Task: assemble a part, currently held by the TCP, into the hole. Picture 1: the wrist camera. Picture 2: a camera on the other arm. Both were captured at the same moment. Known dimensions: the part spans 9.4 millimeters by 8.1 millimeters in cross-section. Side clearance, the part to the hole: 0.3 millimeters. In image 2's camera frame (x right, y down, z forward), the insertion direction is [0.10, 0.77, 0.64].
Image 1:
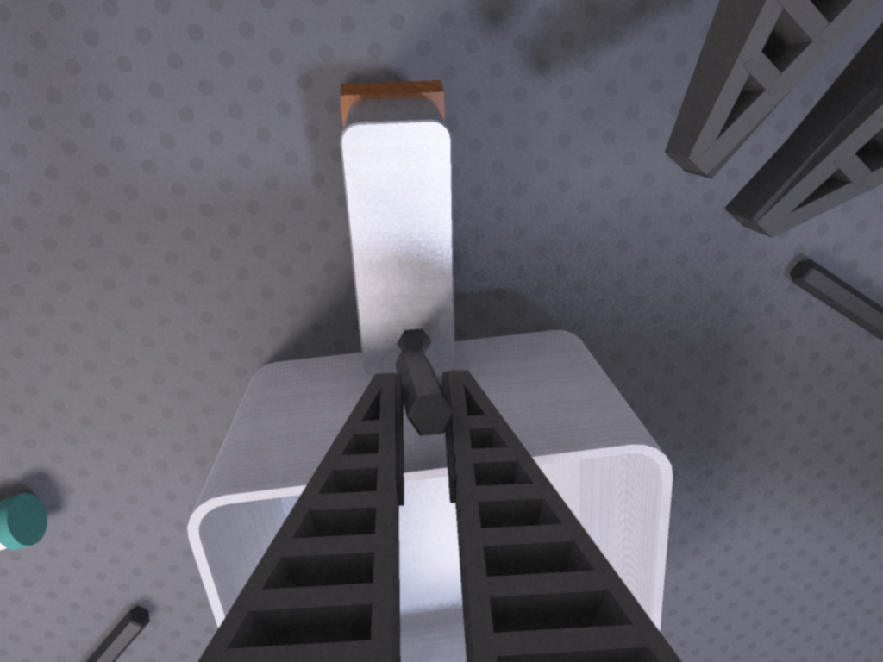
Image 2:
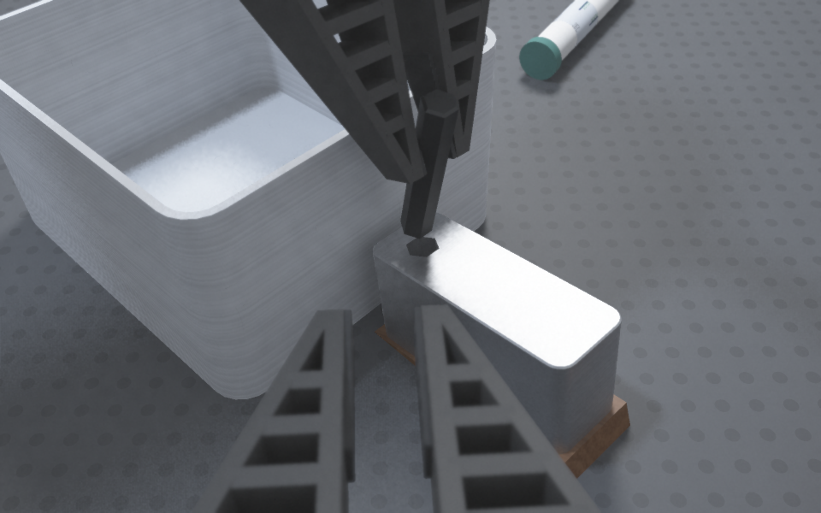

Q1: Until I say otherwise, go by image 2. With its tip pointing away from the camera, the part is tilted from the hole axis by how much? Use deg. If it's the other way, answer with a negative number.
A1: 17
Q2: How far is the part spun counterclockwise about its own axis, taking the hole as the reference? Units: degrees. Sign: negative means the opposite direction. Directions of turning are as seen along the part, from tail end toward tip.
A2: 0
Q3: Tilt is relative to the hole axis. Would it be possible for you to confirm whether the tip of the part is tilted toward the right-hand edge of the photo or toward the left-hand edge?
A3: It is tilted toward the left-hand edge.
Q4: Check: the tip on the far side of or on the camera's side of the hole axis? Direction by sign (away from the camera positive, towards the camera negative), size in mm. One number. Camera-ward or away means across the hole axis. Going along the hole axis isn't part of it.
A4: 3.1
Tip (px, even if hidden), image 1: (412, 361)
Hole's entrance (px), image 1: (414, 342)
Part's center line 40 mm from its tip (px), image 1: (426, 401)
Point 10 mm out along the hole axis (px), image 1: (416, 361)
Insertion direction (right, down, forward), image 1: [-0.09, -0.49, 0.87]
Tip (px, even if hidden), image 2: (415, 227)
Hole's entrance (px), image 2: (422, 246)
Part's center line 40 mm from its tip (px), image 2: (434, 130)
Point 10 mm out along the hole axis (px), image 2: (419, 218)
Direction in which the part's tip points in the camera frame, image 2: [-0.11, 0.55, 0.83]
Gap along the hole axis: 4.9 mm
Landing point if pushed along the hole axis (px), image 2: (417, 240)
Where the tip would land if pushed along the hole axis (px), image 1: (411, 352)
